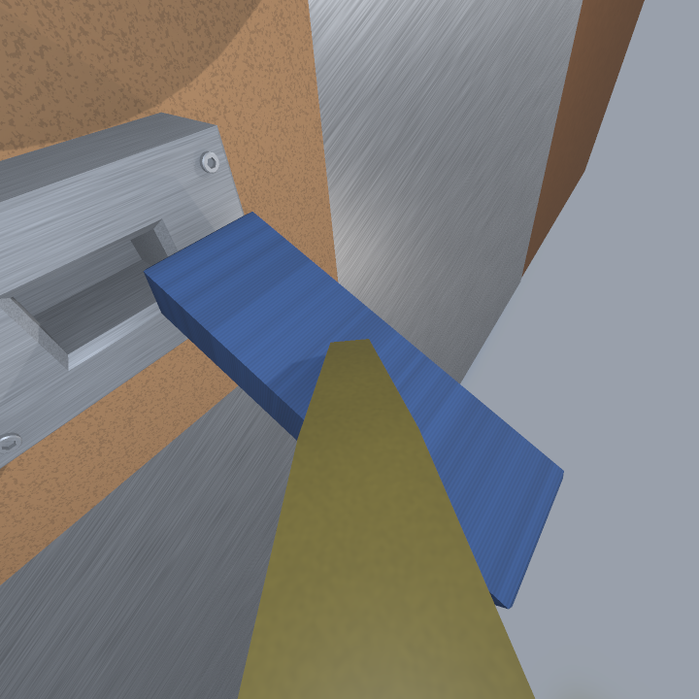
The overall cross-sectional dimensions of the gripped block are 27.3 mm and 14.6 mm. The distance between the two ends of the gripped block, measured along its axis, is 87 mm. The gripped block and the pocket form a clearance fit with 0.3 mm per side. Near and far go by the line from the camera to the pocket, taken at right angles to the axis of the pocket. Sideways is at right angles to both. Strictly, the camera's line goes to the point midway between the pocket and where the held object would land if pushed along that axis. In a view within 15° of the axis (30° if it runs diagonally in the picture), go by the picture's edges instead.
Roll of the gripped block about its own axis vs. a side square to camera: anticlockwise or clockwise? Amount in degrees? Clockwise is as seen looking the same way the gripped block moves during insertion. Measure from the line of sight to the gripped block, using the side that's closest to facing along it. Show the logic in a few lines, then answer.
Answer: Across its tip, its midline runs from (154, 288) to (247, 234)
Square to the camera, that would run from (165, 300) to (242, 219)
So it's rolled about 25° clockwise
Answer: clockwise, 25°

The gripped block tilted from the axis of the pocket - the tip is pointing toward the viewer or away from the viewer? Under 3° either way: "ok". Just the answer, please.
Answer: toward

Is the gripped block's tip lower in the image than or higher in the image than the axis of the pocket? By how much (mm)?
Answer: higher, 16.7 mm

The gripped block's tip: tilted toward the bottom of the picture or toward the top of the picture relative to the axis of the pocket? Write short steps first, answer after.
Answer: Tip at (204, 259)
50 mm back along its center line: (371, 407)
If it were straight, that would be at (386, 358)
The difference has a component of 42.2 px toward the bottom of the picture
At about 5.43 px/mm, that's 42.2 / 5.43 = 7.8 mm
Its tail end leans asin(7.8 / 50) = 9° that way, so its tip points toward the top of the picture
Answer: up

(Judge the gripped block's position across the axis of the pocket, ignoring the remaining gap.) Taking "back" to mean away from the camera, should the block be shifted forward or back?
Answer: forward

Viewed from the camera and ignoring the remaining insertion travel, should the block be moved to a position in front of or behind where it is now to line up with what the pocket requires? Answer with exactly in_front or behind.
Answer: in_front

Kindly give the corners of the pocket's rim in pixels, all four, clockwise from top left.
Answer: (13, 302), (158, 231), (187, 288), (72, 358)

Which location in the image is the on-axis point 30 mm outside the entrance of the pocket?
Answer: (198, 358)

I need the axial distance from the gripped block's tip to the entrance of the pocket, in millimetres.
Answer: 6.1 mm

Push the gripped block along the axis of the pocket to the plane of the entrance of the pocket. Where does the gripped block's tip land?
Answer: (189, 251)
